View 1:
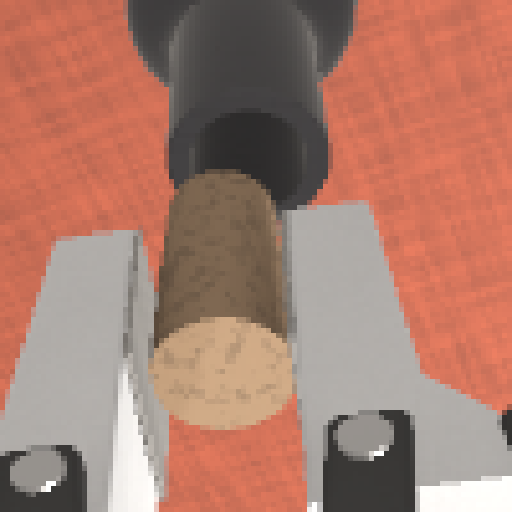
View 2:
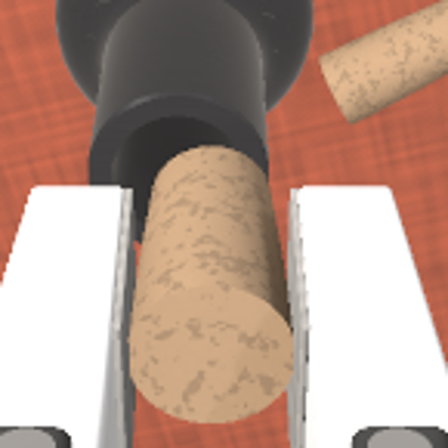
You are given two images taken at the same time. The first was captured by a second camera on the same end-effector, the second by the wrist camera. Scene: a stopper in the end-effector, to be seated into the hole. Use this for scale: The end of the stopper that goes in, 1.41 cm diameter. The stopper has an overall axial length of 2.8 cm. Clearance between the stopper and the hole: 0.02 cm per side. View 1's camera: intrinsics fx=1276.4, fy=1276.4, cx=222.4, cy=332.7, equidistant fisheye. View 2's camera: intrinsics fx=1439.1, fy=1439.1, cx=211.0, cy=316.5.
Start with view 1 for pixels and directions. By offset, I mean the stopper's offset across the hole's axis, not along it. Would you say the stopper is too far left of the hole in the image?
Yes
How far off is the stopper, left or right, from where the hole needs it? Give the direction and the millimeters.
3 mm left
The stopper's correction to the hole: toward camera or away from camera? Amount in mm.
Toward camera, 2 mm.
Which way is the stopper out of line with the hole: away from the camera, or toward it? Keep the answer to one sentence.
It is out of line away from the camera.
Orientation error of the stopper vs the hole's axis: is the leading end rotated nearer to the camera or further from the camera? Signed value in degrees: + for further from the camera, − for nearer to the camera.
0
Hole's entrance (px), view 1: (248, 161)
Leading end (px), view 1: (221, 215)
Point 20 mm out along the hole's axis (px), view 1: (253, 260)
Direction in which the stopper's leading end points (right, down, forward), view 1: [-0.01, -0.64, 0.77]
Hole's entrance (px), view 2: (178, 176)
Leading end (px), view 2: (211, 199)
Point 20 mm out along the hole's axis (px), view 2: (174, 274)
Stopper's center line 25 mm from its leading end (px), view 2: (211, 337)
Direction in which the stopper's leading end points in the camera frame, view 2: [0.00, -0.56, 0.83]
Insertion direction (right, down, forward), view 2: [0.00, -0.56, 0.83]
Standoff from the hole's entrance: 8 mm
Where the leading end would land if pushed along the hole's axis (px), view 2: (211, 162)
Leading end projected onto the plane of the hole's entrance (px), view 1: (221, 177)
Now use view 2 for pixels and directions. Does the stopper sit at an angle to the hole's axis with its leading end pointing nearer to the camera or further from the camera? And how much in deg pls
0°
